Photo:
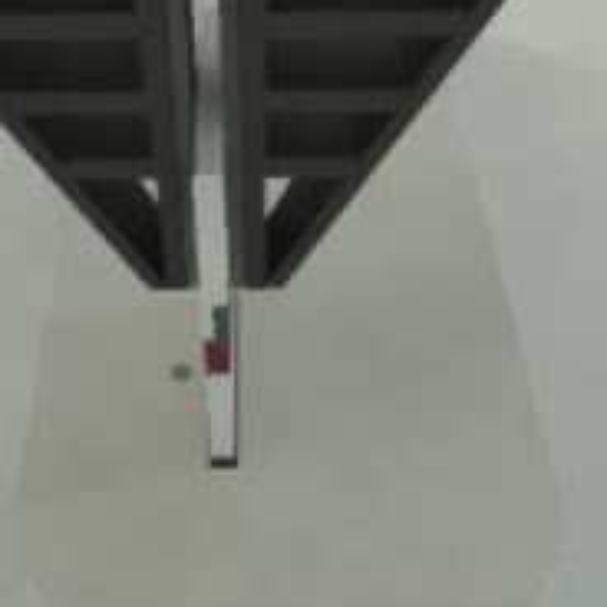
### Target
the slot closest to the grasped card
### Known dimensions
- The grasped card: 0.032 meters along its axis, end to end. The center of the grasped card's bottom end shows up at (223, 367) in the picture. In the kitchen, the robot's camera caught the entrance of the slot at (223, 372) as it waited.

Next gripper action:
It's lined up and straight, so guide it straight in.
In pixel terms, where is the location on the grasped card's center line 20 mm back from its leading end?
(215, 210)
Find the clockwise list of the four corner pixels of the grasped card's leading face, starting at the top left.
(214, 288), (233, 288), (234, 458), (212, 458)
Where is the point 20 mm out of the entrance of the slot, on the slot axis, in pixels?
(216, 217)
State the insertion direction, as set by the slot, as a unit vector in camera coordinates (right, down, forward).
[0.00, 0.63, 0.78]
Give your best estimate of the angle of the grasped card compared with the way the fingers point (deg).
0.0
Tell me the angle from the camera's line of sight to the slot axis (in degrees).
43.0
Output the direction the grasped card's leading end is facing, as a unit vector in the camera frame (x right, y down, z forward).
[0.00, 0.63, 0.78]
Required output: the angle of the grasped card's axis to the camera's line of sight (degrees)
43.3
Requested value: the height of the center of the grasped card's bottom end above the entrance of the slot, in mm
0.9
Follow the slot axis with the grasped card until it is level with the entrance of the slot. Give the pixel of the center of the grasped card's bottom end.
(223, 373)
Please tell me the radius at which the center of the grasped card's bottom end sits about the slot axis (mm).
0.0
